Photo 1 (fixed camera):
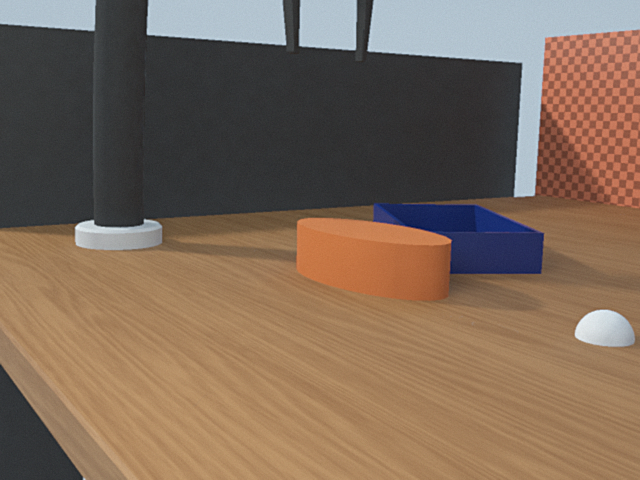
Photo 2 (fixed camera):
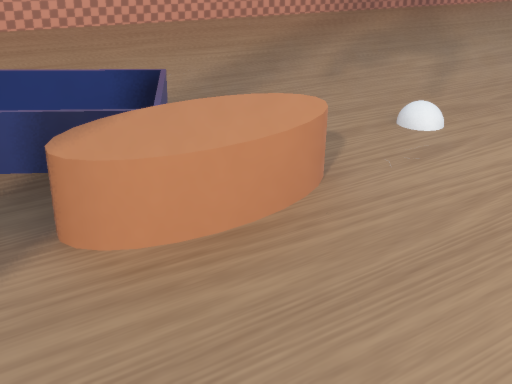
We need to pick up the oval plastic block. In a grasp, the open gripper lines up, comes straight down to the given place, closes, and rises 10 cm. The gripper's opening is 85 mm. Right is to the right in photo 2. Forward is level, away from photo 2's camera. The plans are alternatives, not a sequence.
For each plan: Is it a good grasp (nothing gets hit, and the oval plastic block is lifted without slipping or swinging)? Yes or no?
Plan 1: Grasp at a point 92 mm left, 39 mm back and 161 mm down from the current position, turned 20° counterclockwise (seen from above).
No
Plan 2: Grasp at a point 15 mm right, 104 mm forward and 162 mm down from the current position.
No
